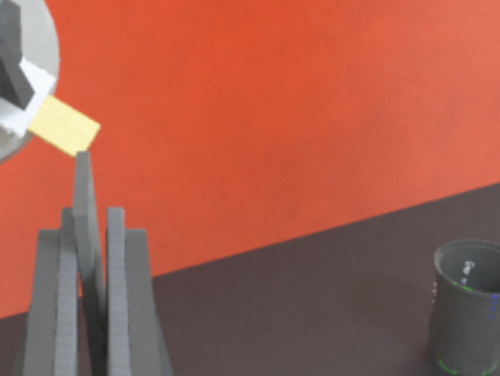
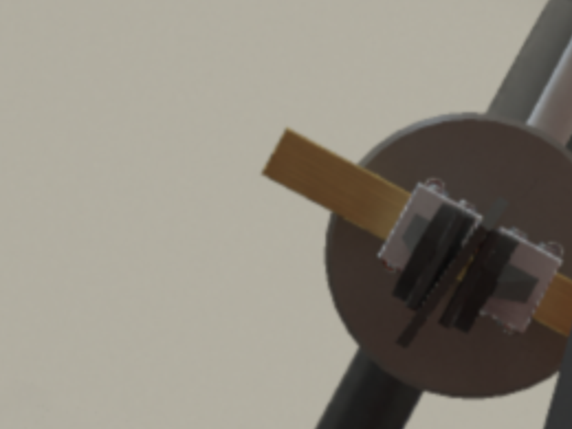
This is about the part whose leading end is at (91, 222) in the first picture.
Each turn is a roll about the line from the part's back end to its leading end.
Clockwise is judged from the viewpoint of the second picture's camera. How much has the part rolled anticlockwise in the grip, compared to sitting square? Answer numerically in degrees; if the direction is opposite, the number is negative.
-6
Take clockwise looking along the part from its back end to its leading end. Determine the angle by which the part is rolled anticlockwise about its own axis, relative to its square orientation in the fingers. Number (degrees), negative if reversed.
6
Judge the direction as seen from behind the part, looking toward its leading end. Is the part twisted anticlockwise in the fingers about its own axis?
Yes
